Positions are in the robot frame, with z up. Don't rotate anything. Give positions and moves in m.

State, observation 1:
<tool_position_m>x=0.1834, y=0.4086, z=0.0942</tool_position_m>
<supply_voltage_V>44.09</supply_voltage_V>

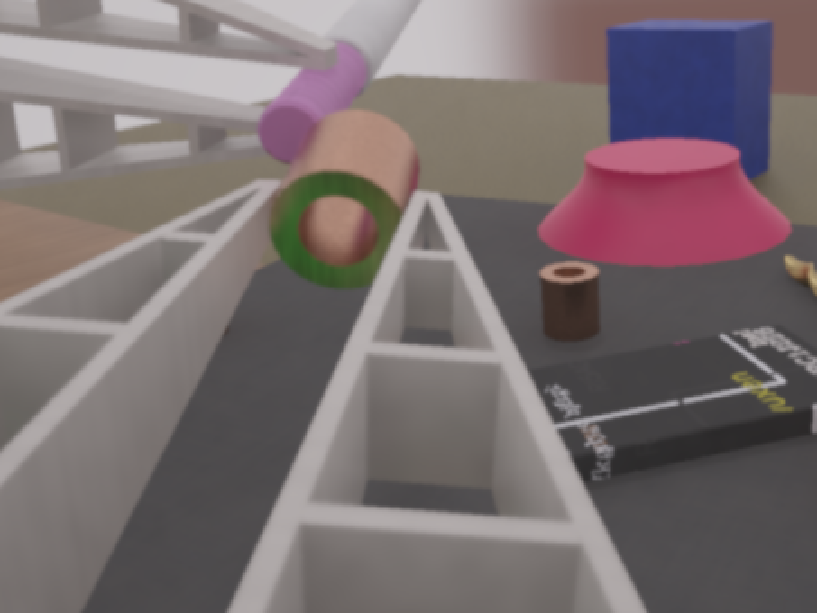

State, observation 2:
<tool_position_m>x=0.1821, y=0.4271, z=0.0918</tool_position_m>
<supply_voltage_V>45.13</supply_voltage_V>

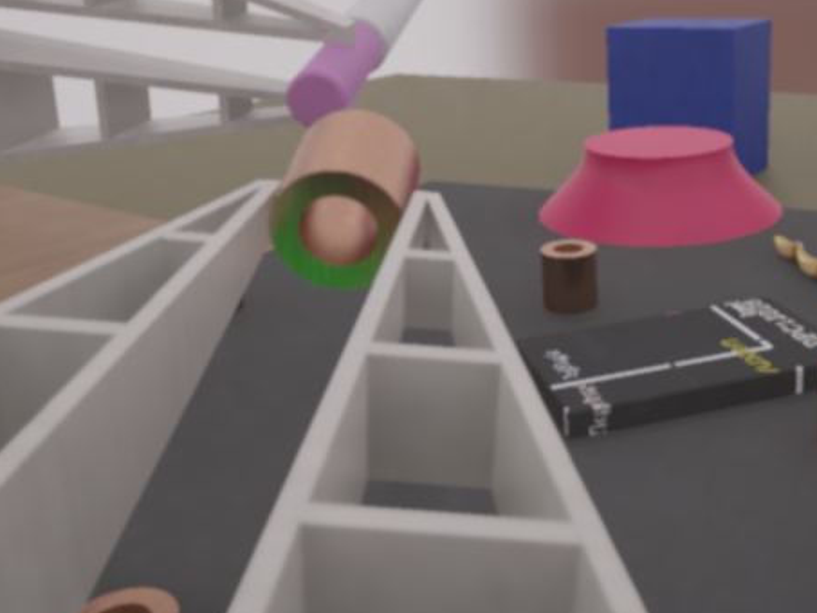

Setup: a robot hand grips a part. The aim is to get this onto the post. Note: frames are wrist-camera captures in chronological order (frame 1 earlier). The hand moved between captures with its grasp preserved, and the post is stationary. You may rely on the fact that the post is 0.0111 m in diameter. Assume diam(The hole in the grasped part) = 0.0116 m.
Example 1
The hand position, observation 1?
x=0.1834, y=0.4086, z=0.0942
